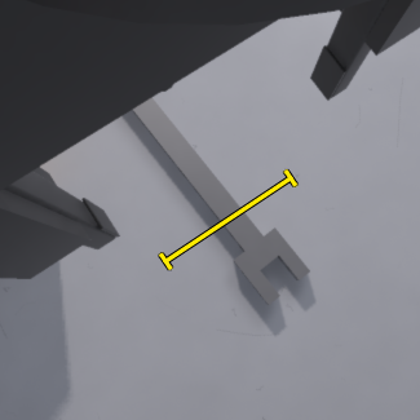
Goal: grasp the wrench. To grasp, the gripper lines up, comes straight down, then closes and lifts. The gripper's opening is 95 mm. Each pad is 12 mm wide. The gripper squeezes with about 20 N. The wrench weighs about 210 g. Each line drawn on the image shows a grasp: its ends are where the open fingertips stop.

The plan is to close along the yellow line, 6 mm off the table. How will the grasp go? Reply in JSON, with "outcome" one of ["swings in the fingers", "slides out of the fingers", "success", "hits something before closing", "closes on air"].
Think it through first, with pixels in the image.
Open fingertips: [165, 261] and [290, 178]
Way in: clear.
The fingers overlap it by 3 mm from their tips.
Width at the pads: 15 mm
Once gripped, the pads press on it head-on.
Weight: about 210 g
Center of mass: [208, 187], 26 mm horizontally from the middle of where it's gripped
The pads can hold that.
Answer: {"outcome": "success"}
